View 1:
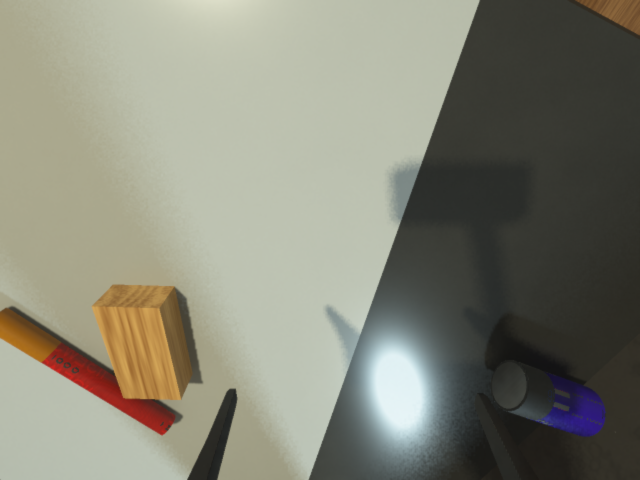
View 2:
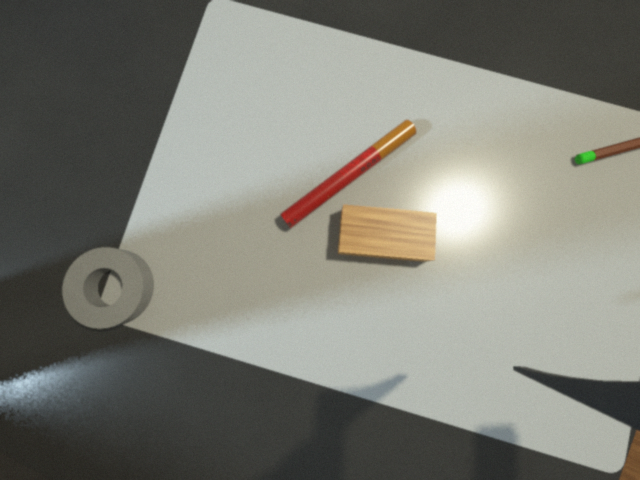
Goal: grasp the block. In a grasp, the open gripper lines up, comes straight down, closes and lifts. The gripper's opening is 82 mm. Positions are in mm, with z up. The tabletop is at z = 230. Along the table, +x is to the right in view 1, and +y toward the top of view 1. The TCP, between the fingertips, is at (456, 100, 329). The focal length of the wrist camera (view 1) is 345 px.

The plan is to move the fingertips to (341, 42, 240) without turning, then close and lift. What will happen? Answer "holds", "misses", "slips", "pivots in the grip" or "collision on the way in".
holds

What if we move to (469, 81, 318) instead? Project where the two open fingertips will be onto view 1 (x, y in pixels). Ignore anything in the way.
(279, 403) and (486, 407)

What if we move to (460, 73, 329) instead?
(253, 442) and (470, 446)

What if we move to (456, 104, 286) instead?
(258, 306) and (440, 308)

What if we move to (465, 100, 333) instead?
(260, 405) and (508, 409)

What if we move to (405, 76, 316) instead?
(127, 403) and (324, 407)

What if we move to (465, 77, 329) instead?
(266, 436) and (486, 441)

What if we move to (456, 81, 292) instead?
(259, 354) and (436, 357)

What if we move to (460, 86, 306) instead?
(262, 369) and (457, 372)
